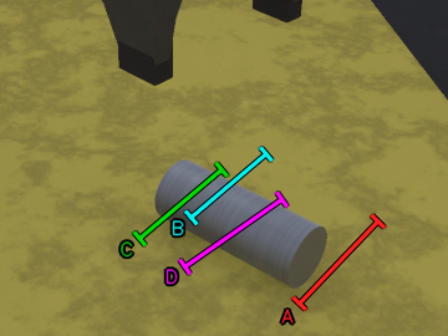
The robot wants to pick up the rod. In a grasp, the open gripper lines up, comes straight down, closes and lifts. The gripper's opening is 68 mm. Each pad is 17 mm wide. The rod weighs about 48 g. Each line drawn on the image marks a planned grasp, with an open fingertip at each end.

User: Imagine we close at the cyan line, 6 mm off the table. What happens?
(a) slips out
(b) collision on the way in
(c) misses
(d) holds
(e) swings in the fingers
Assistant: b
